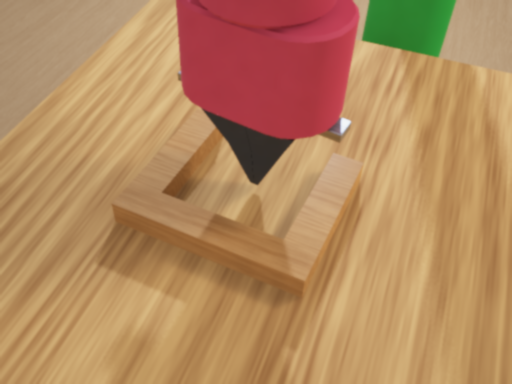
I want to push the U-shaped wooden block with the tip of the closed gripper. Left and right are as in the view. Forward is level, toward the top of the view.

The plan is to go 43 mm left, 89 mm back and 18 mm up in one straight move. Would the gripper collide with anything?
Yes.
